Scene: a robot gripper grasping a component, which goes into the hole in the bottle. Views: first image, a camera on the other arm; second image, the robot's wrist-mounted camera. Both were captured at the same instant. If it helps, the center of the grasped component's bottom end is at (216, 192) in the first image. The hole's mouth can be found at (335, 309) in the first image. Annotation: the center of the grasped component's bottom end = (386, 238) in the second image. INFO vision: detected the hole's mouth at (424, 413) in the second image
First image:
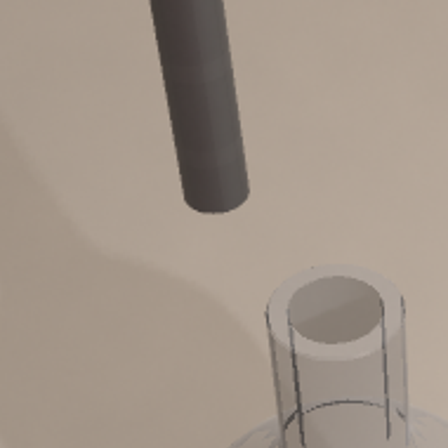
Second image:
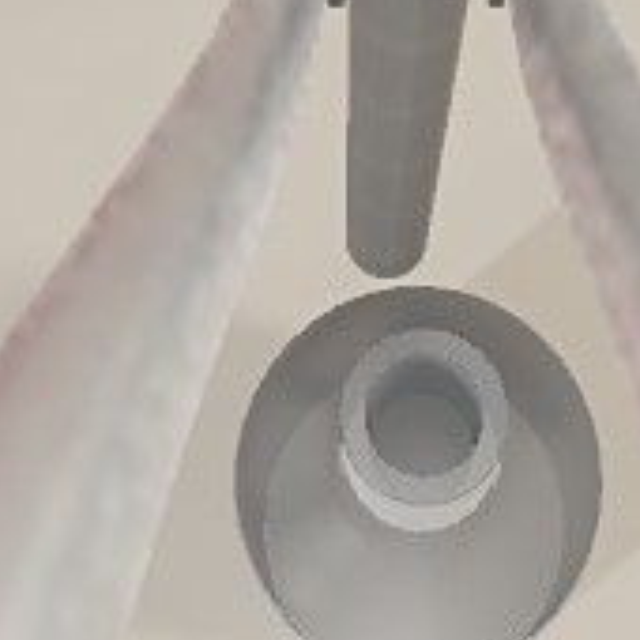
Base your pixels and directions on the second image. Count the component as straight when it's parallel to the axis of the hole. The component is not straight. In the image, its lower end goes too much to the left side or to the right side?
left
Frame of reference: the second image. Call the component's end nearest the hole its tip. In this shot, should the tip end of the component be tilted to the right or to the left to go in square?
It should be tilted to the right.
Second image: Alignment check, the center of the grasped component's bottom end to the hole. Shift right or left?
right
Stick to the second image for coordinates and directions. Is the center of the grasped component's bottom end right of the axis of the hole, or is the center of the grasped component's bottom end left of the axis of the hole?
left
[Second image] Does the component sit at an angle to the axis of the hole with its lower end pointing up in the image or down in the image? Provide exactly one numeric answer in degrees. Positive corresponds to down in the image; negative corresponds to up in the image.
1
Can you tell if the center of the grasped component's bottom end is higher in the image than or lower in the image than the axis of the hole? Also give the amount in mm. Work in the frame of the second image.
higher, 15.6 mm
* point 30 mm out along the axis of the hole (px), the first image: (323, 164)
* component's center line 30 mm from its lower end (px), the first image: (189, 18)
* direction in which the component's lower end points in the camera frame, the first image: [0.03, 0.67, 0.74]
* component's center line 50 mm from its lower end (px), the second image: (401, 77)
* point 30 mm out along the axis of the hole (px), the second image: (428, 368)
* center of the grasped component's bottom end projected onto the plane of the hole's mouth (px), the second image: (387, 293)
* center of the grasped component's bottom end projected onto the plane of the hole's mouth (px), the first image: (235, 325)
